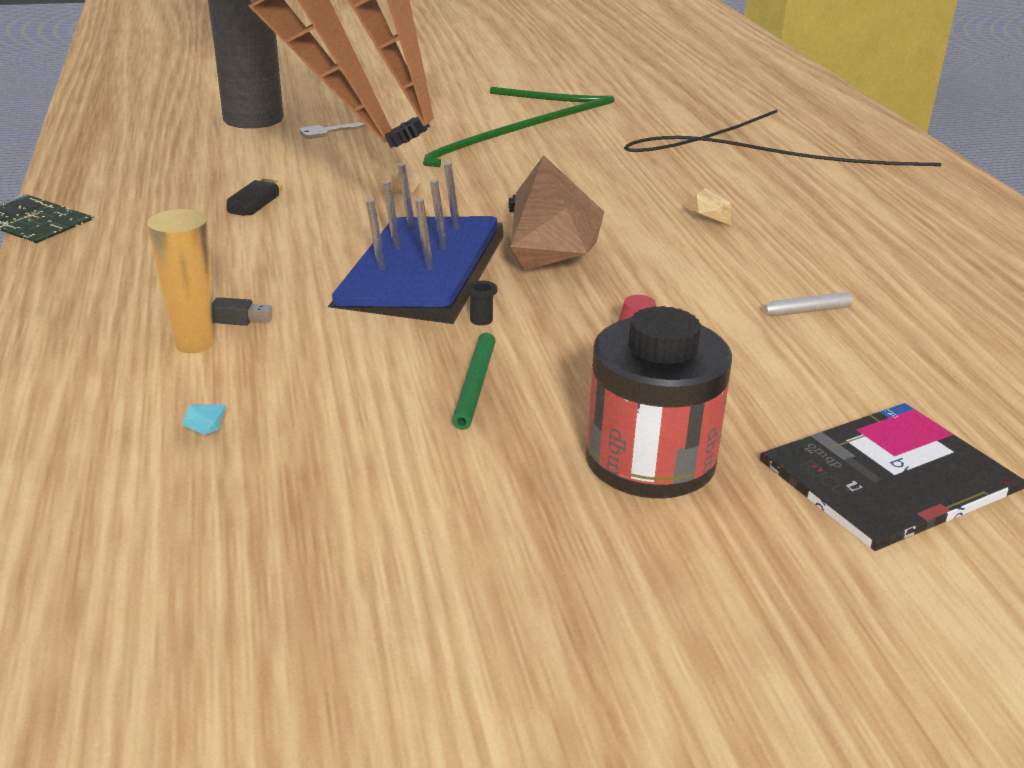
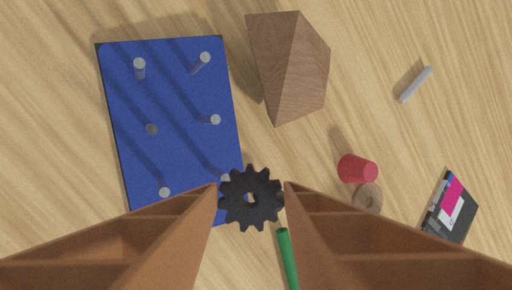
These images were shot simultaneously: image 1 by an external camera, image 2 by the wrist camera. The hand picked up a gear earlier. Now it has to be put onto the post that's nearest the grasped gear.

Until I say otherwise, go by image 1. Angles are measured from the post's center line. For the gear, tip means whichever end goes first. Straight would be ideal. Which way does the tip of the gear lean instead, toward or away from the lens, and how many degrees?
Toward the lens, 8°

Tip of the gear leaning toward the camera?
Yes

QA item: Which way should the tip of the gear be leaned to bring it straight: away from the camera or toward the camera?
The tip should be leaned 8° away from the camera.

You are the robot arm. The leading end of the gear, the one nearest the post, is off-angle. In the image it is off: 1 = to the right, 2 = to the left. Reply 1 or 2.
1
